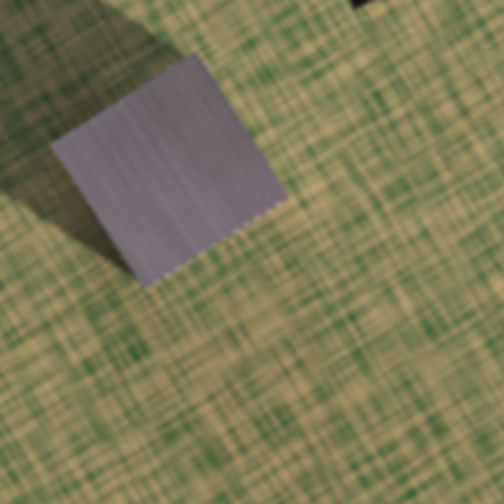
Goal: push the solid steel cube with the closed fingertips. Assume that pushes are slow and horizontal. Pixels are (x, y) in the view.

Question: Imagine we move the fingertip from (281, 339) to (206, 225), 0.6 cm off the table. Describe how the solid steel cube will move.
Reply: It slides along with almost no turn.
